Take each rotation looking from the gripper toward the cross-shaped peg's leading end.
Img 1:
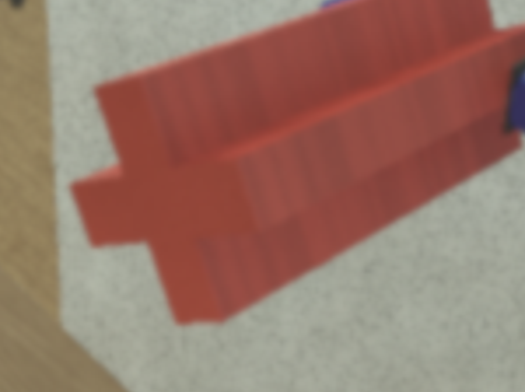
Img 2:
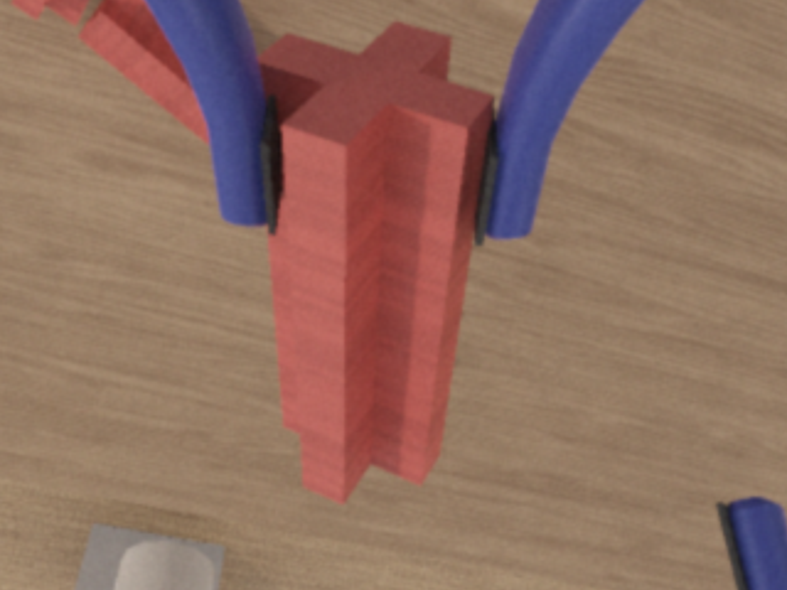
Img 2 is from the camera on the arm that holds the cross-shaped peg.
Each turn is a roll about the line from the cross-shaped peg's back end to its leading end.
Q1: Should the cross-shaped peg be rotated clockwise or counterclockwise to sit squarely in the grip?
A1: Counterclockwise
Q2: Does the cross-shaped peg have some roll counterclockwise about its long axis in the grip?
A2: No
